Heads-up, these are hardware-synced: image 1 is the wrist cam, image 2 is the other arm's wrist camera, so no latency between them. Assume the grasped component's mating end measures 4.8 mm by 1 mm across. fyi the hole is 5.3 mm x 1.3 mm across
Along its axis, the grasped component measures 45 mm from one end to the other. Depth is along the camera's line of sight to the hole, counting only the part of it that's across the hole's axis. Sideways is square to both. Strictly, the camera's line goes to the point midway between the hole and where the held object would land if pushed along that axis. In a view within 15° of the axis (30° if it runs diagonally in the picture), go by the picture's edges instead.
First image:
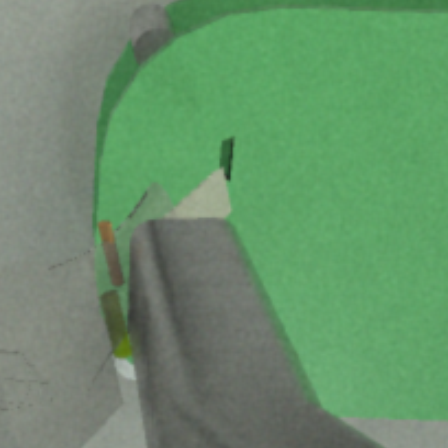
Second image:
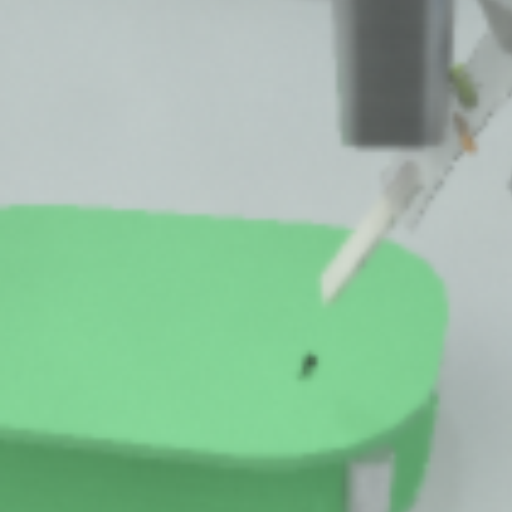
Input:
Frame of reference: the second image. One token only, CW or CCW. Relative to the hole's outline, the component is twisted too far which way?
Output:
CCW

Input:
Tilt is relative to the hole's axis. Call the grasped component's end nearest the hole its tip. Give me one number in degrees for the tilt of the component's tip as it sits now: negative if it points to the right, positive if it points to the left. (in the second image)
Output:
+31°

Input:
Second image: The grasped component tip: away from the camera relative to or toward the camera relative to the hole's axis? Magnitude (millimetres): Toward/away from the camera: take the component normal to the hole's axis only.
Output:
0.6 mm toward
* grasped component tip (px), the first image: x=222, y=188
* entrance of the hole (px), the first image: x=226, y=158
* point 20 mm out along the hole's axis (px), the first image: x=253, y=235
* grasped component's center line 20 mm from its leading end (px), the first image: x=130, y=274
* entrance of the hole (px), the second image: x=309, y=366
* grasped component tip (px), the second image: x=326, y=293
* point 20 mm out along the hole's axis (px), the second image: x=315, y=198
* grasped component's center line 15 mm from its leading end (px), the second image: x=412, y=178
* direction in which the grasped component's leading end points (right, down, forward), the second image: [-0.45, 0.64, 0.63]
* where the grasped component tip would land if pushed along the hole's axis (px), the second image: x=323, y=370
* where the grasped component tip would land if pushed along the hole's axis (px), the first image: x=211, y=155

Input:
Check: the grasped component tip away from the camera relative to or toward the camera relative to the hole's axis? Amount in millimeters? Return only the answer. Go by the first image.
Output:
0.9 mm toward

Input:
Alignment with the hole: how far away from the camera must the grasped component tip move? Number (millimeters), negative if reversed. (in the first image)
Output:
+0.9
